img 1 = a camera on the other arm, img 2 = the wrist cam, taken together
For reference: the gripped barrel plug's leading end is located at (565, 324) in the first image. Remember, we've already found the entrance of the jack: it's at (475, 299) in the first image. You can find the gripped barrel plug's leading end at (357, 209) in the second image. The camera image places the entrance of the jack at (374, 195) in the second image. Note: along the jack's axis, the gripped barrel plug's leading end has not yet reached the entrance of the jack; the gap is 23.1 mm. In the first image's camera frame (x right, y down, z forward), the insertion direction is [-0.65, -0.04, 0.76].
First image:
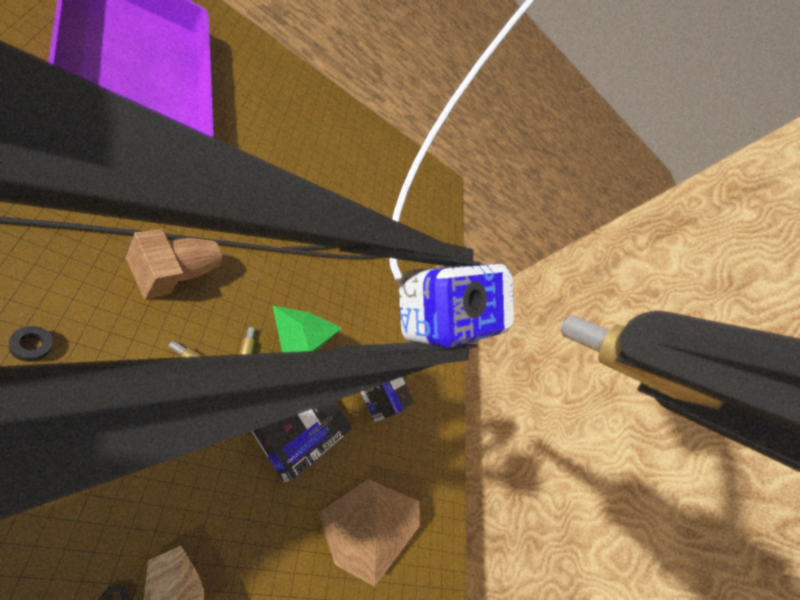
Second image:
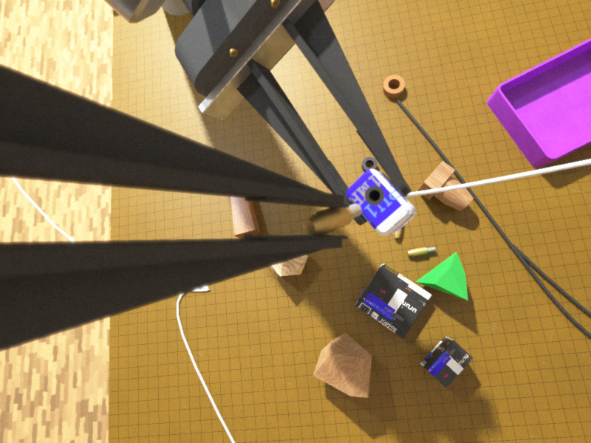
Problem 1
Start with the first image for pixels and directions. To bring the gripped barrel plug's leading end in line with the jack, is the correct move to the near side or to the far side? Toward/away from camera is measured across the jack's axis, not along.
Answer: Near side
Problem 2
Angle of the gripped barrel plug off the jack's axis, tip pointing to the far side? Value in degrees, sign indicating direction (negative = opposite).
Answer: -3
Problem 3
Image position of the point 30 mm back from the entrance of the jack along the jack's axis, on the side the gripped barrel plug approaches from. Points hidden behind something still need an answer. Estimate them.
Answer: (584, 304)
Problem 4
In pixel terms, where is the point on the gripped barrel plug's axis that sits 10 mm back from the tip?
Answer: (605, 342)
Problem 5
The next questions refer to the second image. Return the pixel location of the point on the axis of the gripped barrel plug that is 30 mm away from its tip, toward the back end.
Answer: (313, 226)
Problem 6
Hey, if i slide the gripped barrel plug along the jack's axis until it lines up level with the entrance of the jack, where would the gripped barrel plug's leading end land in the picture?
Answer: (372, 209)
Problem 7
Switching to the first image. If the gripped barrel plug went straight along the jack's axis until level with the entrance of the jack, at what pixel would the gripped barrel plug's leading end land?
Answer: (486, 318)
